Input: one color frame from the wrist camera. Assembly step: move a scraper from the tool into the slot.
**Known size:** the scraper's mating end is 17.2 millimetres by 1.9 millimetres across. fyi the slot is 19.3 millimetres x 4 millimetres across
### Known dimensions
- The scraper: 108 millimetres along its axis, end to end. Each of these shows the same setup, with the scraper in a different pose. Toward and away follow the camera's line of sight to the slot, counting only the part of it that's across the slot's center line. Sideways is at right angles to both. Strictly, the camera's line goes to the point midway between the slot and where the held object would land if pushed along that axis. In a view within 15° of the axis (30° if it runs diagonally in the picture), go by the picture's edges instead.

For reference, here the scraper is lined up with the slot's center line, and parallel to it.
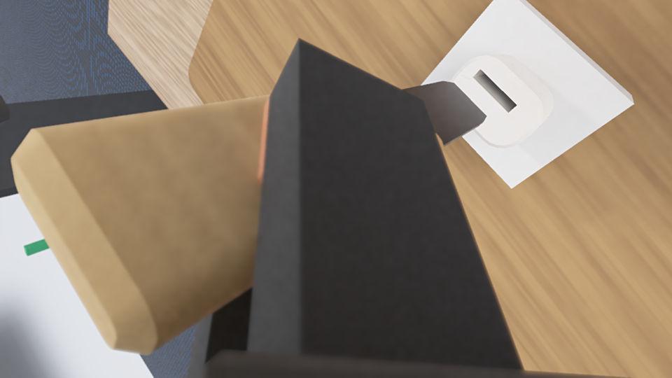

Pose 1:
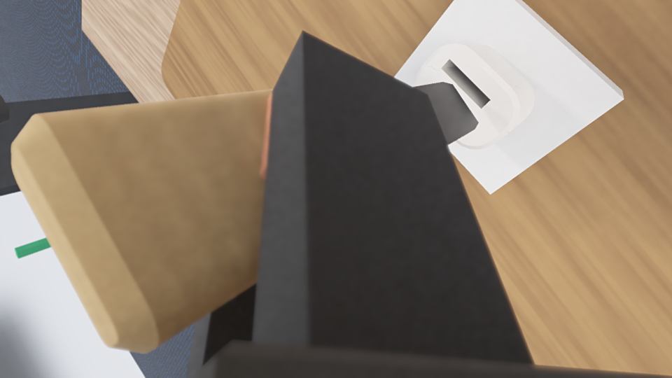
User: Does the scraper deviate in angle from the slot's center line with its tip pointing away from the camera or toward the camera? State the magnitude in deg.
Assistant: away, 1 degree

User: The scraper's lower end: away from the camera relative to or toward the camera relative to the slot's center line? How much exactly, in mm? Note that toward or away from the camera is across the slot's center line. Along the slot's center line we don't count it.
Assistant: toward, 0.5 mm

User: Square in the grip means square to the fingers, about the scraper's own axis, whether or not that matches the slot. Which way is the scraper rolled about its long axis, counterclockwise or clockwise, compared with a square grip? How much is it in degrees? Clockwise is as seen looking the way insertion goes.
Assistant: clockwise, 10 degrees

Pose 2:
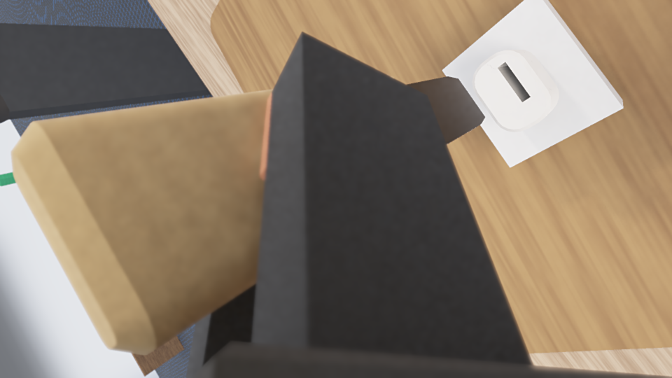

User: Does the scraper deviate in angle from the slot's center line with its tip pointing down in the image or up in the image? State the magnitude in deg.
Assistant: 0 degrees

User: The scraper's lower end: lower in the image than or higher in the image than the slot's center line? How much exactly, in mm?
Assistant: 0.0 mm

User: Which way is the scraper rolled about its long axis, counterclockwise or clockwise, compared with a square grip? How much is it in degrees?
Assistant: clockwise, 9 degrees

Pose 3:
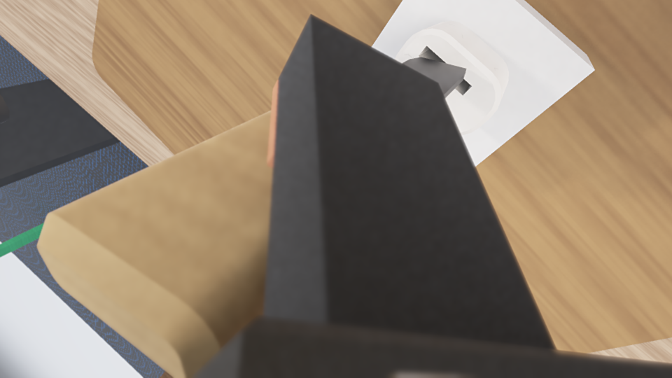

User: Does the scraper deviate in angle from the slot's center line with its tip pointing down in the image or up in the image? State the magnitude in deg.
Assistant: up, 1 degree

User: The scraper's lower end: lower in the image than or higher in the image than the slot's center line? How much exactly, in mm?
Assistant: higher, 2.2 mm

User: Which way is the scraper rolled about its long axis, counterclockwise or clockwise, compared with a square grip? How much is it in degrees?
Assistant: counterclockwise, 26 degrees

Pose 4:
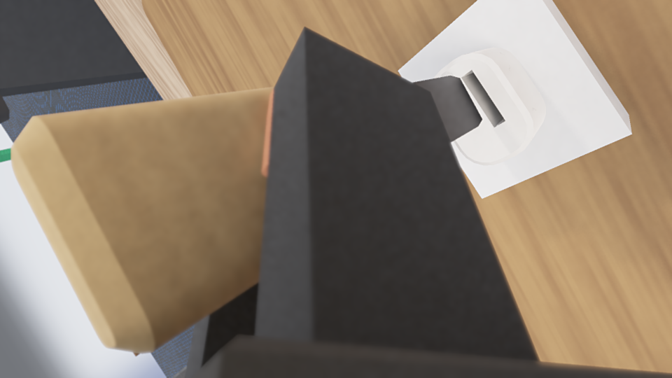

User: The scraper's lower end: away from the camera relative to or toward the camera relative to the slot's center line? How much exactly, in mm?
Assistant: away, 2.1 mm

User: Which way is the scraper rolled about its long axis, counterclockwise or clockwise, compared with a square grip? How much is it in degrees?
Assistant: clockwise, 15 degrees
